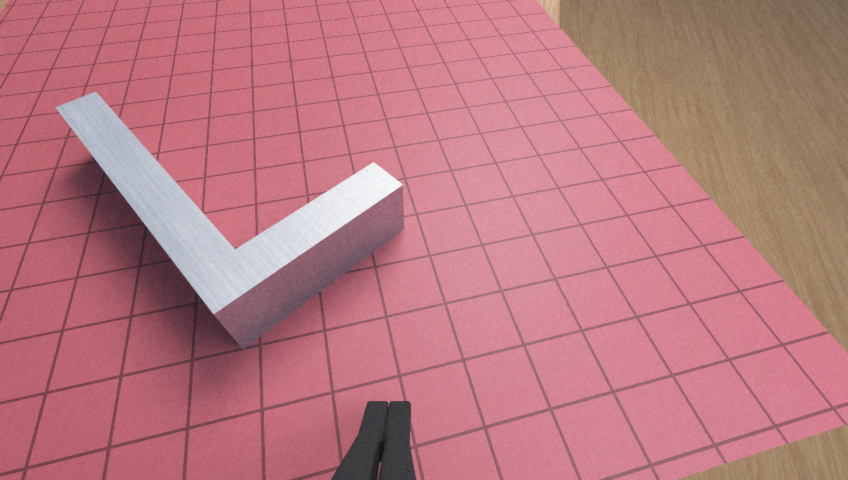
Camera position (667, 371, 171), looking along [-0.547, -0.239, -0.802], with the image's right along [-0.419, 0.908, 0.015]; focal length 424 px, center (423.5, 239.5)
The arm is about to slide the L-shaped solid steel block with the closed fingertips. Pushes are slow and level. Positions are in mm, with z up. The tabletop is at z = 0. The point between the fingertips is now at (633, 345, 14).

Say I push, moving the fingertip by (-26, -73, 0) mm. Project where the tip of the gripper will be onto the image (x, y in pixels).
(266, 279)

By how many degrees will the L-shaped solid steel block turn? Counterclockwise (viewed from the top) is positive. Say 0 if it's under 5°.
0
